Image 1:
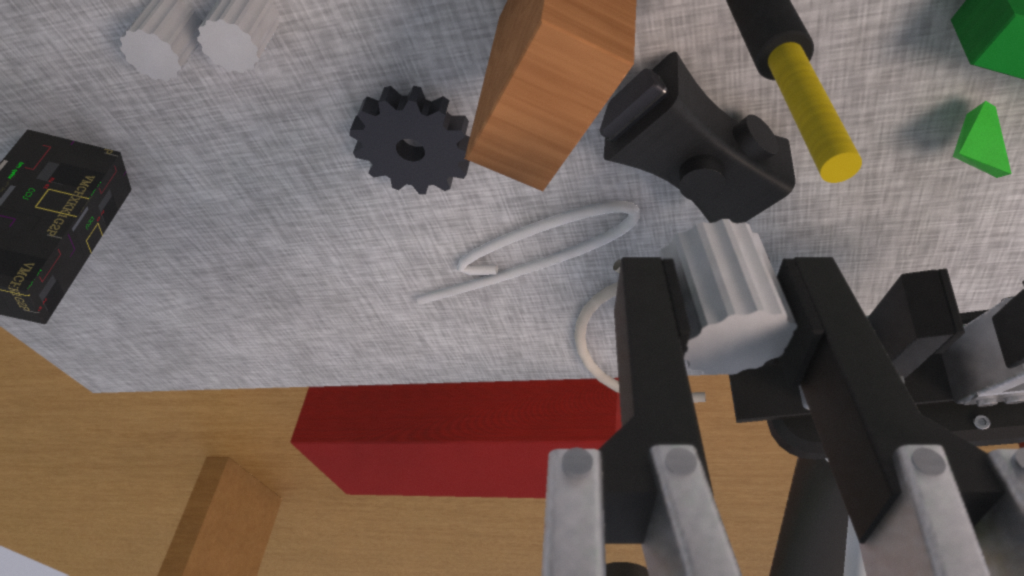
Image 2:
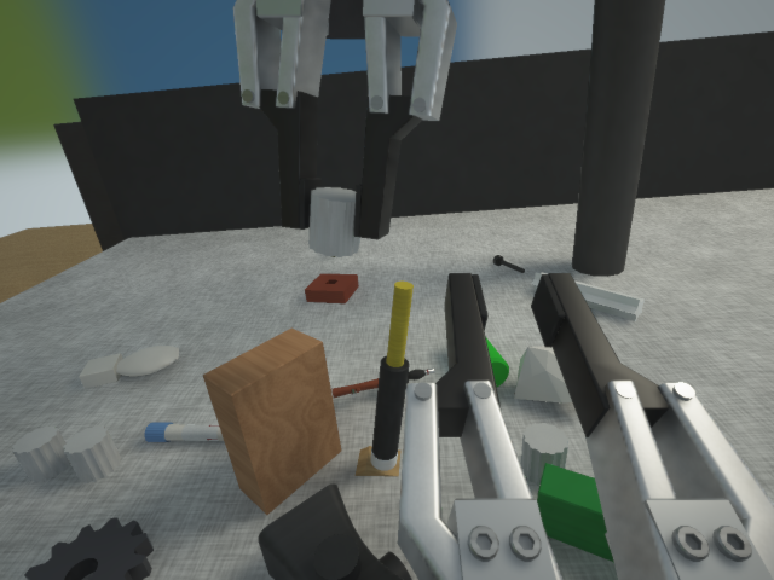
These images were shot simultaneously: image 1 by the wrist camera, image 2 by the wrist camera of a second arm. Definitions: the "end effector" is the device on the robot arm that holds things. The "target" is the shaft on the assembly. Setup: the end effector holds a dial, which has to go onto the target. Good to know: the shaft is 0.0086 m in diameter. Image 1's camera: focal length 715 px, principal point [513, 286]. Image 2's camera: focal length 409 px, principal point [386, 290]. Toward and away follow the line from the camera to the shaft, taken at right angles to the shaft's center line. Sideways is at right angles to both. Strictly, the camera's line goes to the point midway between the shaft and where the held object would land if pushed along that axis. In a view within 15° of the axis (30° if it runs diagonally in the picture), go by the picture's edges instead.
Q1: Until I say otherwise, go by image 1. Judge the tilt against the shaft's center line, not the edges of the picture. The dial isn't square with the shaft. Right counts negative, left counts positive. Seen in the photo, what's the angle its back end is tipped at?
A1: -2°
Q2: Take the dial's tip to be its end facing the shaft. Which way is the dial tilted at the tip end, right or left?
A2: Left
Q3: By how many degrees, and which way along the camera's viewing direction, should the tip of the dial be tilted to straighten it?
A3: 2° away from the camera
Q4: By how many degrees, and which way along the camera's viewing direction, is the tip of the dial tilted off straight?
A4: 2° toward the camera
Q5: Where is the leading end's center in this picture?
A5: [707, 255]
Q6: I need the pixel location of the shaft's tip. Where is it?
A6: [841, 168]
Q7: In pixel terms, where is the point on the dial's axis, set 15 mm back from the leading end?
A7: [727, 312]
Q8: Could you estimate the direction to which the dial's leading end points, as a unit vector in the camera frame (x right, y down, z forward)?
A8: [-0.10, -0.78, 0.62]
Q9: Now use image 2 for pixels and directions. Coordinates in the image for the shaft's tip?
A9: [404, 285]
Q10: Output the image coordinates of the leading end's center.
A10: [334, 246]
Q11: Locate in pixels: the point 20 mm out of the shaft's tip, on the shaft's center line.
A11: [408, 242]
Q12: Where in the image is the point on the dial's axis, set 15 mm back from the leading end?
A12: [336, 213]
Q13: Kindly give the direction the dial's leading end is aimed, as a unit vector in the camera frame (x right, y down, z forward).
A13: [-0.13, 0.88, 0.45]
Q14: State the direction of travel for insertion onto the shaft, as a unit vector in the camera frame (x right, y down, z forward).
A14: [-0.09, 0.90, 0.43]
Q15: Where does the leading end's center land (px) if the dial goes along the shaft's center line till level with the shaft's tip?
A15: [332, 279]
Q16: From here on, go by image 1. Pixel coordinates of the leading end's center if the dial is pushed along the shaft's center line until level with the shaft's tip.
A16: [692, 203]
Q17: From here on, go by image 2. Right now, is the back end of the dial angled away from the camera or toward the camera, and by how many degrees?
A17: Toward the camera, 2 degrees
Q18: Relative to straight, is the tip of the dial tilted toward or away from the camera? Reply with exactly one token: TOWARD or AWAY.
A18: AWAY
